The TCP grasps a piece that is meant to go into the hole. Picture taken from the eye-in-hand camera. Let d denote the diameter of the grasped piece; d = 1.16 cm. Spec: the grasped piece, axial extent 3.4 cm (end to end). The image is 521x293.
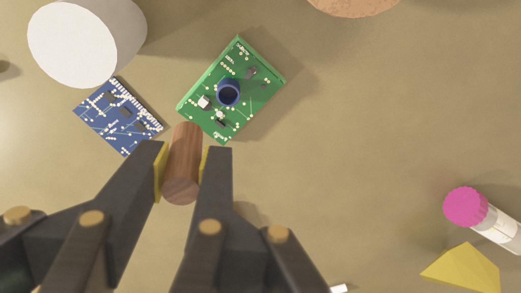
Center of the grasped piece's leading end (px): [188, 134]
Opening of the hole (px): [228, 95]
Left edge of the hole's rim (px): [218, 93]
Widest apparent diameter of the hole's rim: 20 px
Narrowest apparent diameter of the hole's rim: 18 px
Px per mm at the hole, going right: 1.7
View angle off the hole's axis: 20 degrees
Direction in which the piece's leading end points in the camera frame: [-0.12, -0.55, 0.82]
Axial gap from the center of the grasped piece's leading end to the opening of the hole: 74 mm
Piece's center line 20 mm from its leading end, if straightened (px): [180, 160]
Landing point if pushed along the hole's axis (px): [205, 77]

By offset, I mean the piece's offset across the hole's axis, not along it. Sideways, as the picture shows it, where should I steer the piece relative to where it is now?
Further right

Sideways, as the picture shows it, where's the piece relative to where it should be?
Too far left

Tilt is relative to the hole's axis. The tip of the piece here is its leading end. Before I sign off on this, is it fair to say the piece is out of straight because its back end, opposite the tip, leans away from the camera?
Yes

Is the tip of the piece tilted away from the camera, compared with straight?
No

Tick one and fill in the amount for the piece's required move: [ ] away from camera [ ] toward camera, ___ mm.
Away from camera, 8 mm

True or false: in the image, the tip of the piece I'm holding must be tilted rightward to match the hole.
True

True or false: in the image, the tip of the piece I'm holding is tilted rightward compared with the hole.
False
